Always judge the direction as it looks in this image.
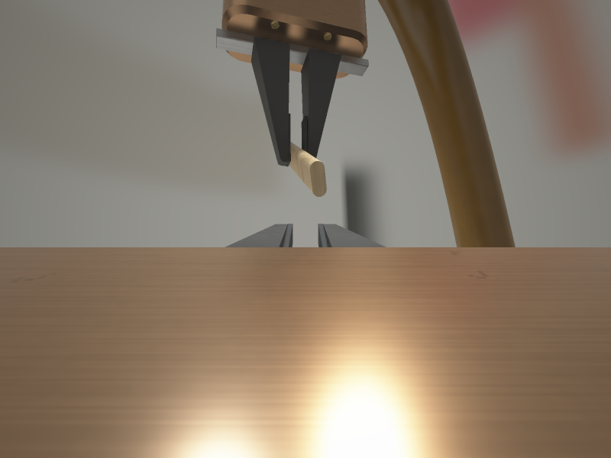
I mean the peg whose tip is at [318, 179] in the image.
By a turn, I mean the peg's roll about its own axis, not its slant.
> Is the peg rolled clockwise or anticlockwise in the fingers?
Anticlockwise

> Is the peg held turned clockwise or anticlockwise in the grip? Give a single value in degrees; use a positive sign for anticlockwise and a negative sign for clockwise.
15
